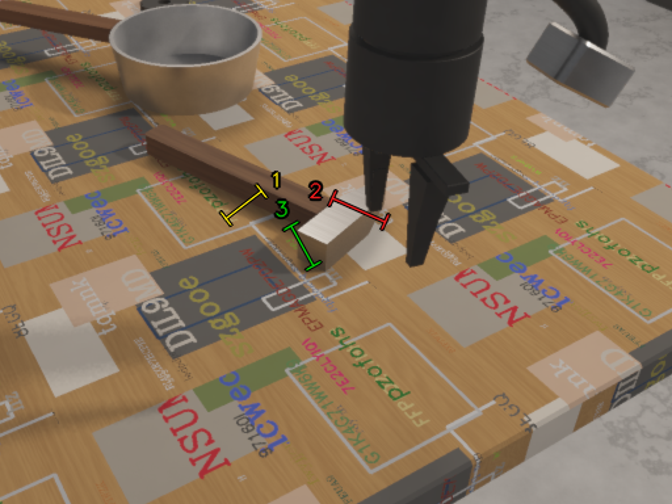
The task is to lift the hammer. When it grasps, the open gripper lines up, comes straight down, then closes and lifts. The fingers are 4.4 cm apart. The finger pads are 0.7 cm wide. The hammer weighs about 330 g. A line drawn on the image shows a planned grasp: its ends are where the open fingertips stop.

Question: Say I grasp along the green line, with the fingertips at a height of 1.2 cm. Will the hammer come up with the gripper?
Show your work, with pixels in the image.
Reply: Open fingertips: [291, 225] and [313, 265]
Way in: clear.
The fingers overlap it by 1.1 cm from their tips.
They meet a corner or a slope.
That's too steep for friction to hold.
Answer: No.
